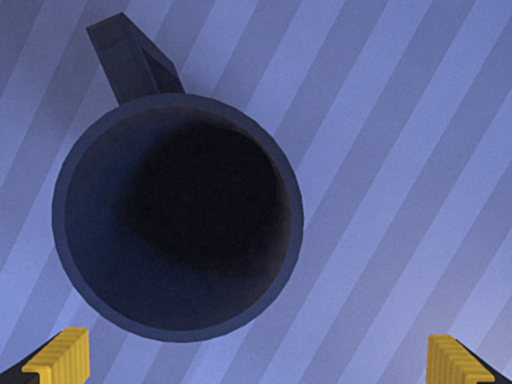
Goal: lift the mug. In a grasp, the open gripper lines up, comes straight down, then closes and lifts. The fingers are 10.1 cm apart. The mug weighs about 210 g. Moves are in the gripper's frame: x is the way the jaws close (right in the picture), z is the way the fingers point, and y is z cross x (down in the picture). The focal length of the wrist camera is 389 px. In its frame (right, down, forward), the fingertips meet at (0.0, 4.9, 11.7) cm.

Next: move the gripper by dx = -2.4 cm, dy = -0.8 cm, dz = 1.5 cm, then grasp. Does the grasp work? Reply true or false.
false

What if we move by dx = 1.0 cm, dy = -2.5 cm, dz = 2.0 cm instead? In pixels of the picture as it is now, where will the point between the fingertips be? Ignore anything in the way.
(286, 255)
